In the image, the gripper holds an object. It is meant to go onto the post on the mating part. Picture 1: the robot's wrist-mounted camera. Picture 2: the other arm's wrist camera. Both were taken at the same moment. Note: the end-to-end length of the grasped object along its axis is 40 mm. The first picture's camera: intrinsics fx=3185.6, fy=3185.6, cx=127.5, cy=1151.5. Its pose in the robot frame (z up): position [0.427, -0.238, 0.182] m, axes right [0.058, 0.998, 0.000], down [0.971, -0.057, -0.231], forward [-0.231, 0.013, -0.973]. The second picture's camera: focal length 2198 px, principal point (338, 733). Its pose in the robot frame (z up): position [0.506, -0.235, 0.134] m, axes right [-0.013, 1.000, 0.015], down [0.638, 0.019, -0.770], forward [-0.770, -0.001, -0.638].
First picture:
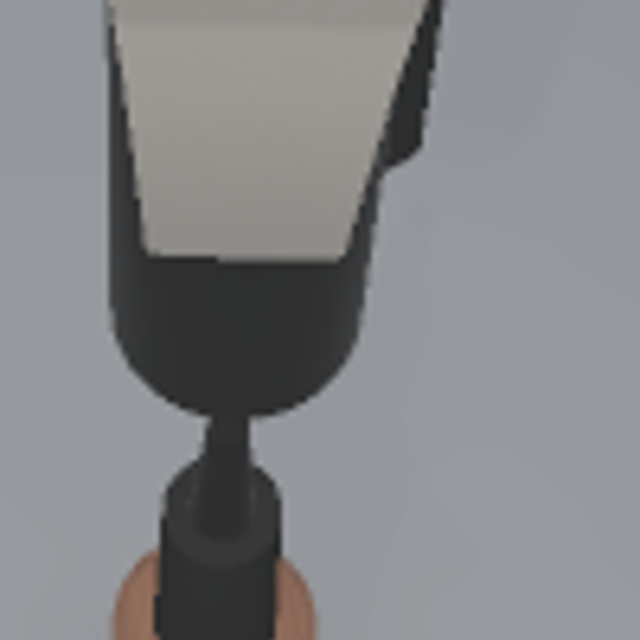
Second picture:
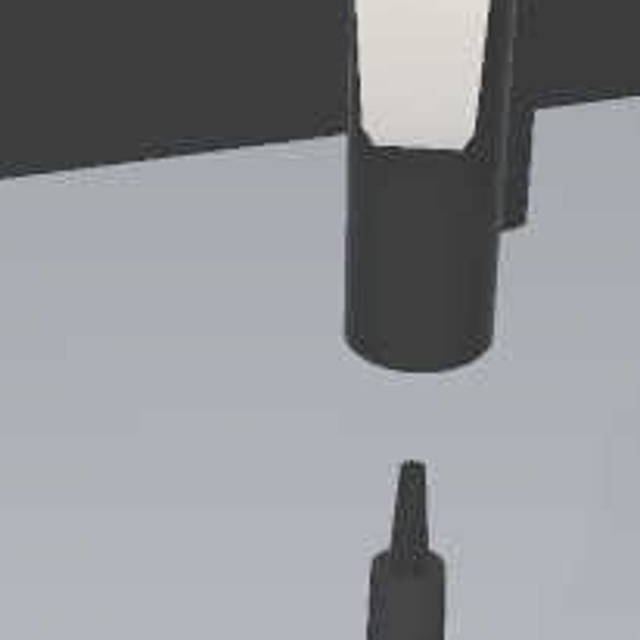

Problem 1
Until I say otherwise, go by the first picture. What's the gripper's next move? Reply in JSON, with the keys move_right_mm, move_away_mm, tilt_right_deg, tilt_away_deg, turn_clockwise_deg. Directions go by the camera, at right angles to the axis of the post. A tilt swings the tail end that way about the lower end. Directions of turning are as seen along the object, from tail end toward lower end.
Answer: {"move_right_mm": 0.0, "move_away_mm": 0.0, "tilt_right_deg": 0, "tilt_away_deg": 0, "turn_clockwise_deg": 0}
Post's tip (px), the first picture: (228, 425)
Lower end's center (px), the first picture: (236, 308)
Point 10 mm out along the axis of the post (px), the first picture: (234, 327)
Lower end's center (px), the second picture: (418, 337)
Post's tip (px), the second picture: (412, 467)
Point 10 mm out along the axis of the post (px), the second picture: (417, 358)
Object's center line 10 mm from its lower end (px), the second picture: (423, 218)
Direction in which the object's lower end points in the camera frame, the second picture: [-0.01, 0.77, 0.64]
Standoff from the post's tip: 11.8 mm
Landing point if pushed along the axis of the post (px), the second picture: (412, 467)
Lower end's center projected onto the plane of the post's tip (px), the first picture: (228, 425)
